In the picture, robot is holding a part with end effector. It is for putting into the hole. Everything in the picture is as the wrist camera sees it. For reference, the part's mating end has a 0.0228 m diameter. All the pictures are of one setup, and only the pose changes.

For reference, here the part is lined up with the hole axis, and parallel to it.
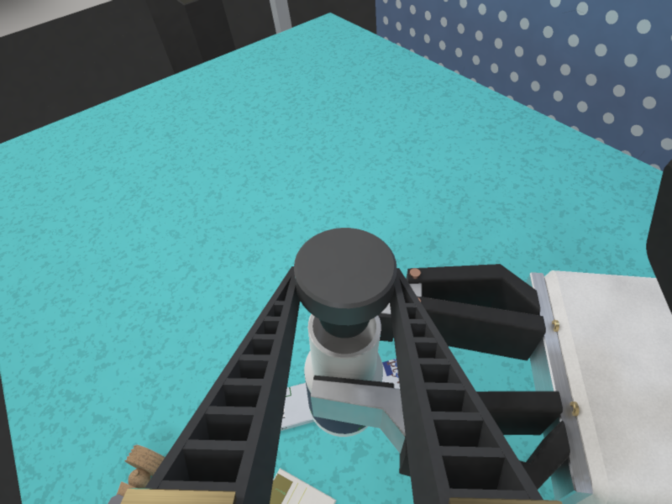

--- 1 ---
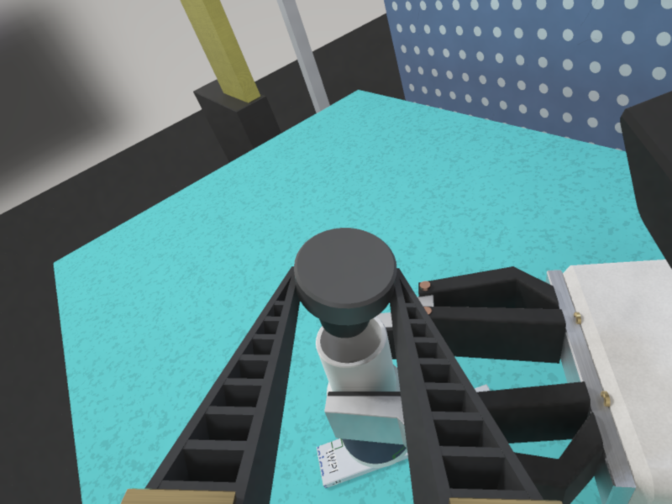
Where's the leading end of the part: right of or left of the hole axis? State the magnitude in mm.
0.1 mm left
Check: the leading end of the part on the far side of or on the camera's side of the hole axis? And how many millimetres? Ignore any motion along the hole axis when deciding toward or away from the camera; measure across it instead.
0.3 mm to the far side
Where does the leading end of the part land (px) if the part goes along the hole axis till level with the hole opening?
[350, 336]
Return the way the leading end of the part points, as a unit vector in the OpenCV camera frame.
[0.01, 0.64, 0.77]

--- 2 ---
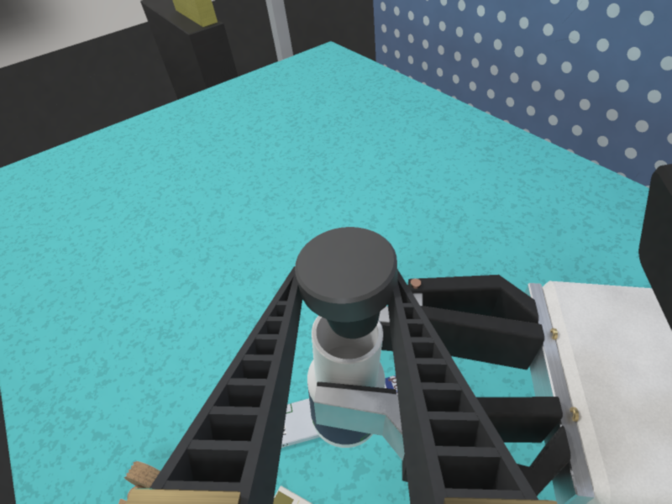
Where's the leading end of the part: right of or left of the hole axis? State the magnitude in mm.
2.2 mm right
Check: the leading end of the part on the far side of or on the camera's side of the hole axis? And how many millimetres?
1.4 mm to the camera's side
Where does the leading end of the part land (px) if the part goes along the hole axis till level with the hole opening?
[352, 334]
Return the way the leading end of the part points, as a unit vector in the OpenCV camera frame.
[0.12, 0.68, 0.72]

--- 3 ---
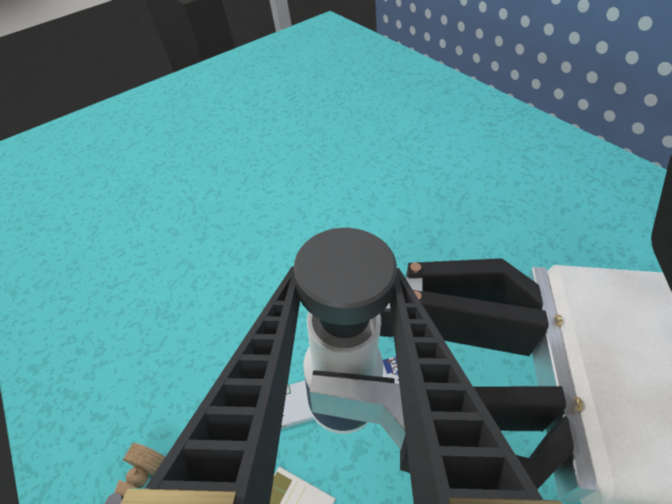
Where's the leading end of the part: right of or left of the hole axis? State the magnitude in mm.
0.2 mm right
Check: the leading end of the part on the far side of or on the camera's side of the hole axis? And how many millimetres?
0.3 mm to the camera's side
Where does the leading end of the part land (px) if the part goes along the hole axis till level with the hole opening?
[344, 319]
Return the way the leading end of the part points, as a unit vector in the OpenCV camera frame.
[0.01, 0.64, 0.76]

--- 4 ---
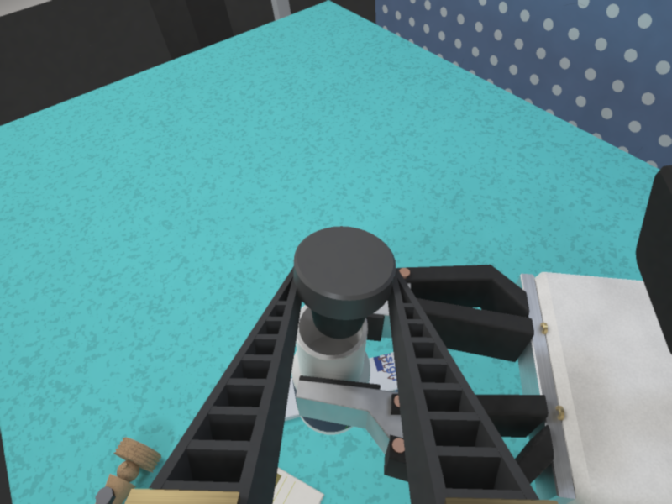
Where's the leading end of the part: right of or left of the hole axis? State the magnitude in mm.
2.6 mm right
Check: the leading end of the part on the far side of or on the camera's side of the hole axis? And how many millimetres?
0.2 mm to the far side
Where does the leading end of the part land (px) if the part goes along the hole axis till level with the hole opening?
[338, 325]
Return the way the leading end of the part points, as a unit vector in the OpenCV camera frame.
[-0.07, 0.70, 0.71]

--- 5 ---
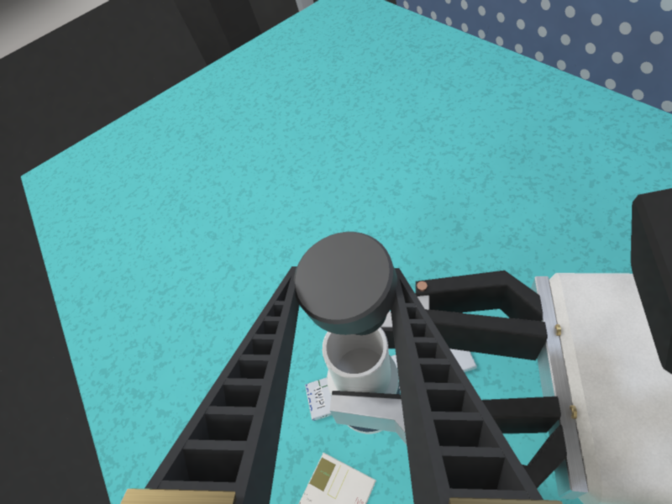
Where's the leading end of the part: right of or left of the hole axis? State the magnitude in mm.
5.9 mm right
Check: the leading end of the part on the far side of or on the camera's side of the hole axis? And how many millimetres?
0.5 mm to the far side
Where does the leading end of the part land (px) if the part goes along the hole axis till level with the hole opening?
[368, 341]
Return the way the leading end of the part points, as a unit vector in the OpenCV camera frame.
[0.27, 0.49, 0.83]

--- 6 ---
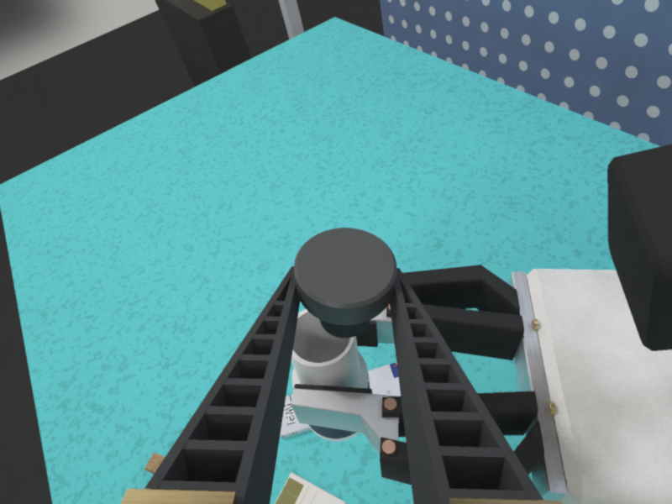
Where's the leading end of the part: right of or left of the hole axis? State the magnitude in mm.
10.2 mm right
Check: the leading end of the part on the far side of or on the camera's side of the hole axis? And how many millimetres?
1.8 mm to the camera's side
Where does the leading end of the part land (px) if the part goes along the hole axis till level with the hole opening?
[347, 333]
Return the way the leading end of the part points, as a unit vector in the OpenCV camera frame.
[0.01, 0.64, 0.77]

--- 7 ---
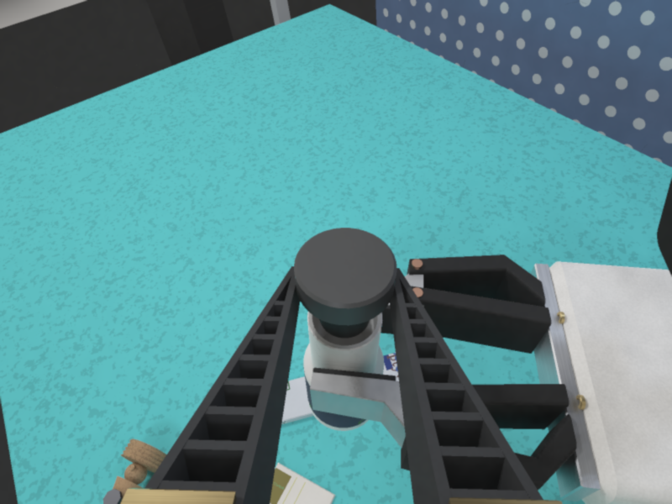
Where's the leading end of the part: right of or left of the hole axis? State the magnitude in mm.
0.1 mm left
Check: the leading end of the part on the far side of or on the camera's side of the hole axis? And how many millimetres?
0.1 mm to the camera's side
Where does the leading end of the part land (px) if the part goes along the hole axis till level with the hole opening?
[344, 316]
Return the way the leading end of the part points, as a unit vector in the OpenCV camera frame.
[0.01, 0.64, 0.77]
